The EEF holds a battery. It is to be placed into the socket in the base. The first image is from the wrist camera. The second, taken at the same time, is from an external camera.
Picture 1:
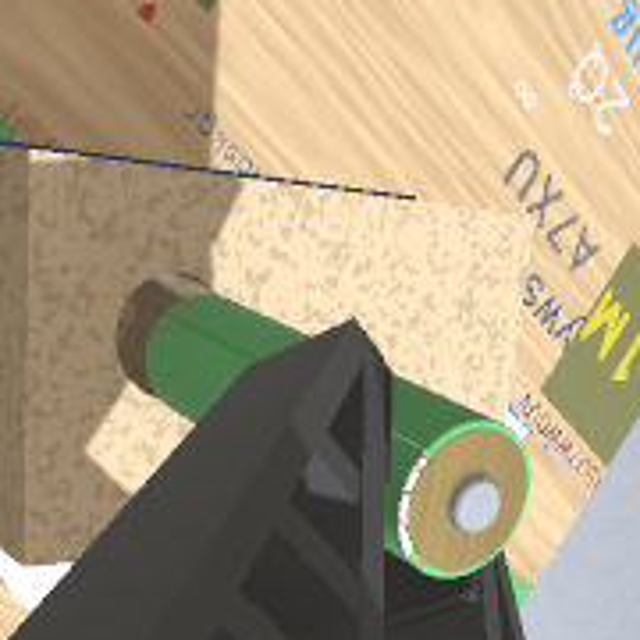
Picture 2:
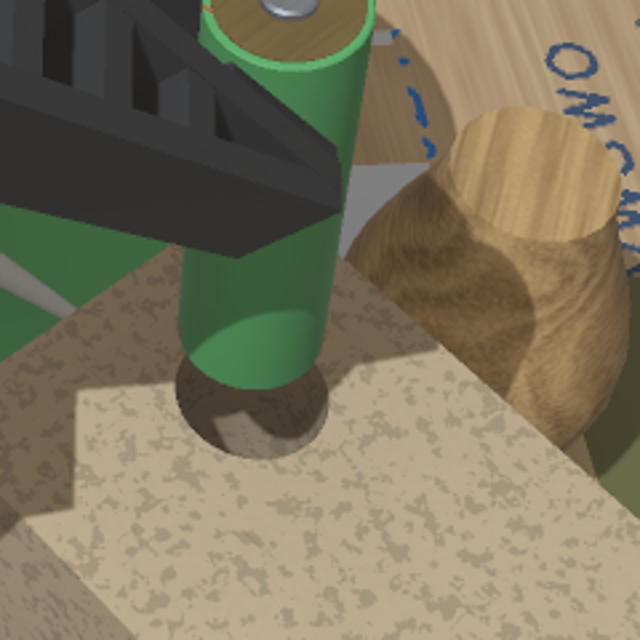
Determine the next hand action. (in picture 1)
Swing the battery's back end 5 degrees up in the image, pivoting on its tip. Move the battery 0.001 m up in the image and 0.002 m away from the camera. Then push it straight in.
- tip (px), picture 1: (202, 355)
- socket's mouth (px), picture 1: (175, 337)
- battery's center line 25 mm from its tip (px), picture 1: (315, 417)
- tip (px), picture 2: (250, 329)
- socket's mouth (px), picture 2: (251, 392)
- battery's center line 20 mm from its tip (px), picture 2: (264, 211)
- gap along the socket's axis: 0.010 m
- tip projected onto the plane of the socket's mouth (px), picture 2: (235, 384)
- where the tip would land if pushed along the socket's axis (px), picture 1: (162, 341)
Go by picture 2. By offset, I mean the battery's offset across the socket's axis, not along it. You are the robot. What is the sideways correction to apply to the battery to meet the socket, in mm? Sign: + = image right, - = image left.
+2 mm
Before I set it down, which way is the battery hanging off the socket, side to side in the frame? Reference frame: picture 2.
Left
